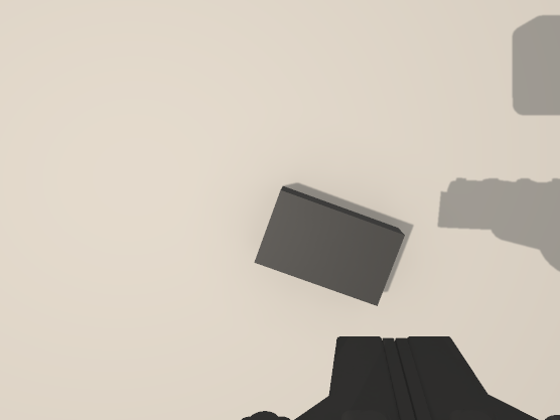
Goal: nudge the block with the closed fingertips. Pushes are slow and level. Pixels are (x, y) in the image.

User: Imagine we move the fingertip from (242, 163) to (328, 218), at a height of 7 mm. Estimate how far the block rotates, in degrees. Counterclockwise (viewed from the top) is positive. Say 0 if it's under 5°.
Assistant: -34
